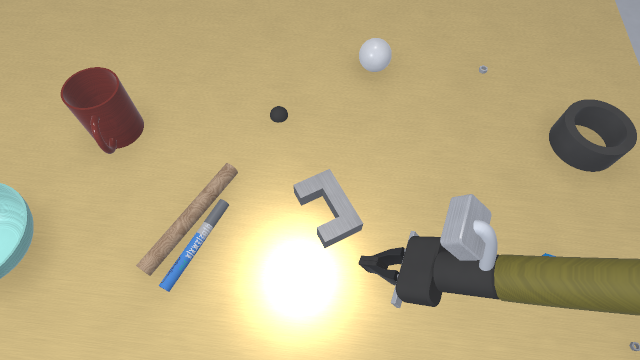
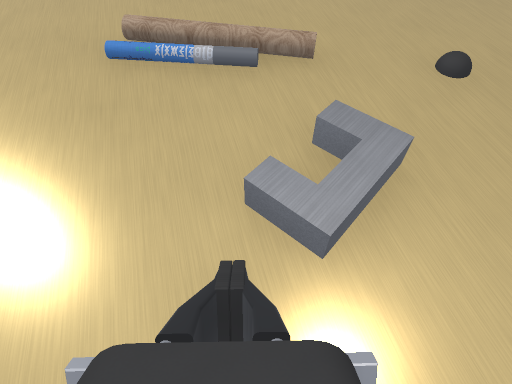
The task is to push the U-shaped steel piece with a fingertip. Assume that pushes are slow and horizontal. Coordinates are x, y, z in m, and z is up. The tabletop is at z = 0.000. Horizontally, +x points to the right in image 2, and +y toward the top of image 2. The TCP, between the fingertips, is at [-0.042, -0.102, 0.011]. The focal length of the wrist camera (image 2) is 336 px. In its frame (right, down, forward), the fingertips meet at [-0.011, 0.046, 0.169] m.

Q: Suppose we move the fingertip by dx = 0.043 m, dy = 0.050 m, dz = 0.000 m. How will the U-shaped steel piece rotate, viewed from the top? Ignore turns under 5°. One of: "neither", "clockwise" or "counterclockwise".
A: neither
